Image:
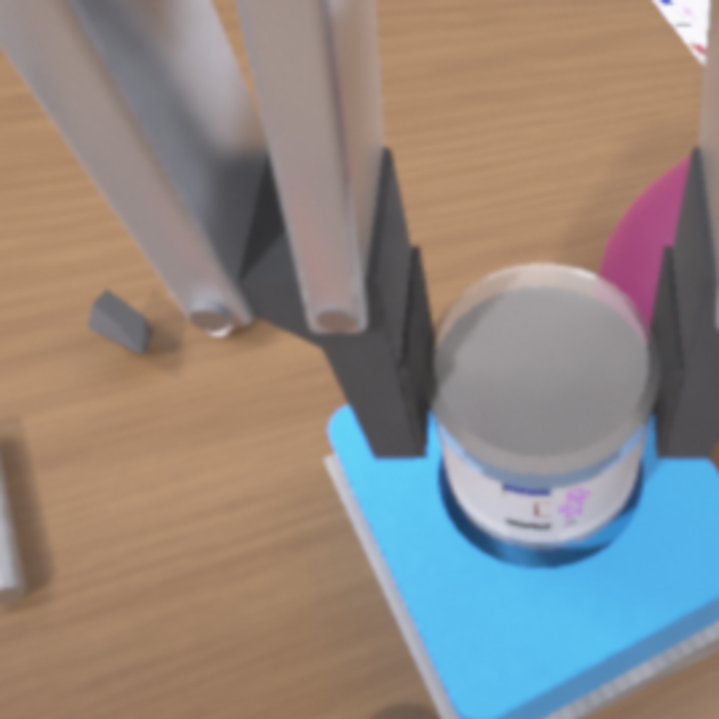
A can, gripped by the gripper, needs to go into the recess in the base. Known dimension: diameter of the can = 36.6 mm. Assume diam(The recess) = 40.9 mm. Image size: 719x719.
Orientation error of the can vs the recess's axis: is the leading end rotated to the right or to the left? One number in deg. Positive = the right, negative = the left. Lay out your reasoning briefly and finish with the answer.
Leading end at [542, 460]
30 mm back along its center line: [541, 395]
If it were straight, that would be at [542, 376]
The difference has a component of 0.7 px to the left
At about 5.98 px/mm, that's 0.7 / 5.98 = 0.1 mm
Its rear end leans asin(0.1 / 30) = 0° that way
So: 0
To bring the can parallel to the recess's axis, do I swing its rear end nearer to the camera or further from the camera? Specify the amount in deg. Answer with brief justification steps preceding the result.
If it were straight, the can would be seen about 28° from end-on
It's seen about 21° from end-on
Its rear end leans 28 - 21 = 7° nearer to the camera, so its leading end points further from the camera
So: further, 7 deg
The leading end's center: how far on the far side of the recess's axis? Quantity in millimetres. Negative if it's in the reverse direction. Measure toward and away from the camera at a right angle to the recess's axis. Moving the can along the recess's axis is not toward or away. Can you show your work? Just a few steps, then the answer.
Leading end at [542, 460], recess at [540, 471]
Gap along the axis ≈ 2.1 mm
Pushed straight in, it lands at [542, 465]
Its miss has a component of 5.5 px further from the camera
Scale that way ≈ 4.49 px/mm
Offset = 5.5 / 4.49 = 1.2 mm
So: 1.2
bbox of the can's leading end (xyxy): [460, 387, 624, 540]
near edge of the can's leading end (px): [542, 541]
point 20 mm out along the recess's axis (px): [540, 419]
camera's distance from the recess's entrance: 17.7 cm
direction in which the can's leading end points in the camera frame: [0.00, 0.43, 0.90]
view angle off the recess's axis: 27 deg
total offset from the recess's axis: 1.3 mm
